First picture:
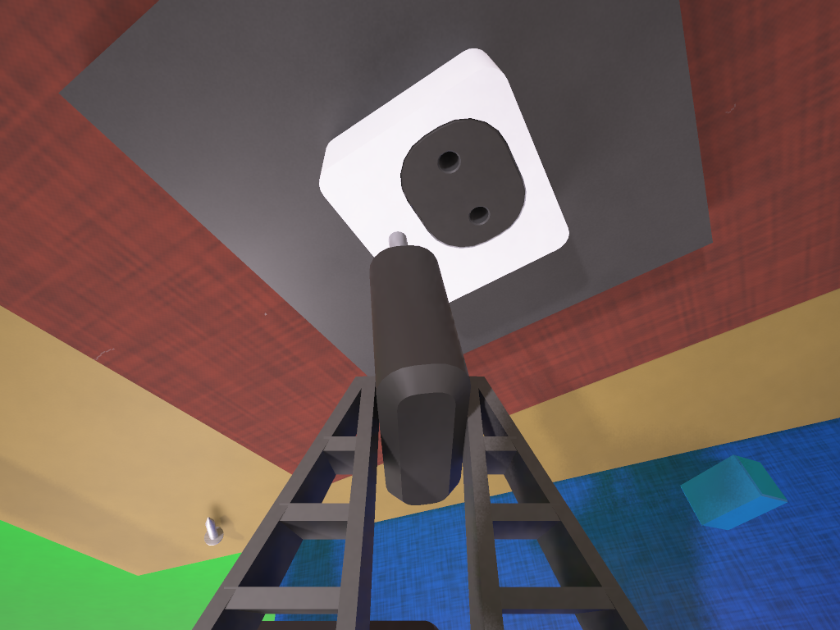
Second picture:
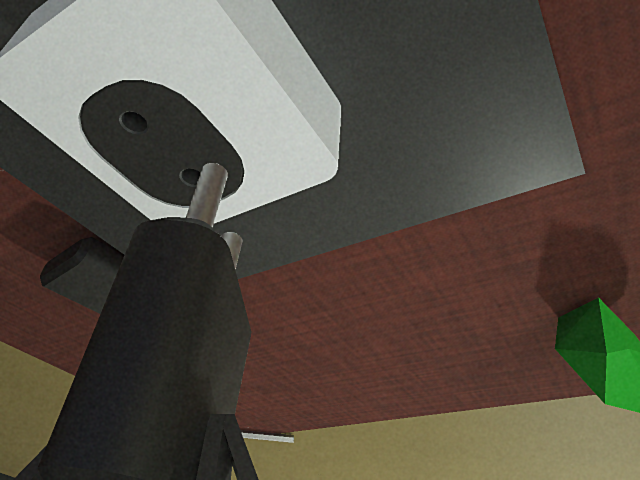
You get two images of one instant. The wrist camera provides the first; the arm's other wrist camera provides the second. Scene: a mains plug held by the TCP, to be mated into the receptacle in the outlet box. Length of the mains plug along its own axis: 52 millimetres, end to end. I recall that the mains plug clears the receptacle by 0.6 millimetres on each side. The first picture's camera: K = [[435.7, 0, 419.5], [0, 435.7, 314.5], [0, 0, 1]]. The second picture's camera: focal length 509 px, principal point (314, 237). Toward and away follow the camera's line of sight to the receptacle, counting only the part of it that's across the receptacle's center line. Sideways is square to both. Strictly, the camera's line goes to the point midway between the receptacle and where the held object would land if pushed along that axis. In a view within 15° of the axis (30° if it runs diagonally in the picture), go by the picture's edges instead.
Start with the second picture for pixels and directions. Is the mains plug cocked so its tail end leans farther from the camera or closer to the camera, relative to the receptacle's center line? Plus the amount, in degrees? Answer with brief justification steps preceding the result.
Tip at (224, 206)
30 mm back along its center line: (181, 358)
If it were straight, that would be at (188, 356)
The difference has a component of 3.5 px farther from the camera
At about 2.82 px/mm, that's 3.5 / 2.82 = 1.2 mm
Its tail end leans asin(1.2 / 30) = 2° that way, so its tip points closer to the camera
=> 2° farther
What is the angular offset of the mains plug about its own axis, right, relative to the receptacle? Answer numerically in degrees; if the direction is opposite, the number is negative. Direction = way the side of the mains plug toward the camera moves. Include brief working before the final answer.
Across its tip, its midline runs from (213, 205) to (235, 207)
Matched to the receptacle, that would run from (216, 209) to (233, 203)
So it's rolled about 30° right
=> 30
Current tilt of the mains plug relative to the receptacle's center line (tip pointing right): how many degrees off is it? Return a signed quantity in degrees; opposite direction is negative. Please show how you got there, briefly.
Tip at (224, 206)
30 mm back along its center line: (181, 358)
If it were straight, that would be at (188, 356)
The difference has a component of 5.8 px left
At about 6.79 px/mm, that's 5.8 / 6.79 = 0.9 mm
Its tail end leans asin(0.9 / 30) = 2° that way, so its tip points right
=> 2
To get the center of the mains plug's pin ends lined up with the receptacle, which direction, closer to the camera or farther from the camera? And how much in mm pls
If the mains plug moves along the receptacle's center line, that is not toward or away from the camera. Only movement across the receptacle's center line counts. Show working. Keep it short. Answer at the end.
The second picture: tip at (224, 206), receptacle at (164, 152)
The first picture: tip at (398, 271), receptacle at (465, 190)
Let g be the gap along the axis, d the offset away from the second picture's camera, and s the offset to the right in the second picture
s ≈ 14.6 mm
In the second picture it looks 5.3 mm out along the axis: 0.72 g + 0.69 d - 0.06 s = 5.3
In the first picture it looks 12.7 mm out along the axis: 0.47 g - 0.63 d - 0.62 s = 12.7
Solving: g = 24.3 mm, d = -16.4 mm
=> 16.4 mm farther
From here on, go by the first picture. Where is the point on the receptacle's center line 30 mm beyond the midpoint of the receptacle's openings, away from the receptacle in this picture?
(485, 249)
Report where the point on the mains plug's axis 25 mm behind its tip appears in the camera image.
(408, 339)
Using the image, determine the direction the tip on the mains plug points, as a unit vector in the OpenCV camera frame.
[-0.12, -0.64, 0.76]
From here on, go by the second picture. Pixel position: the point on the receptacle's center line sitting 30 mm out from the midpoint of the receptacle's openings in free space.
(125, 256)
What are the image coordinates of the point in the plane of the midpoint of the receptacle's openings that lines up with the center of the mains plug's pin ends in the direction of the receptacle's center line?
(244, 122)
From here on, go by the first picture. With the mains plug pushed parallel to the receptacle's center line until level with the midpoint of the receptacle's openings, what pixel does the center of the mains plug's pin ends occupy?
(395, 222)
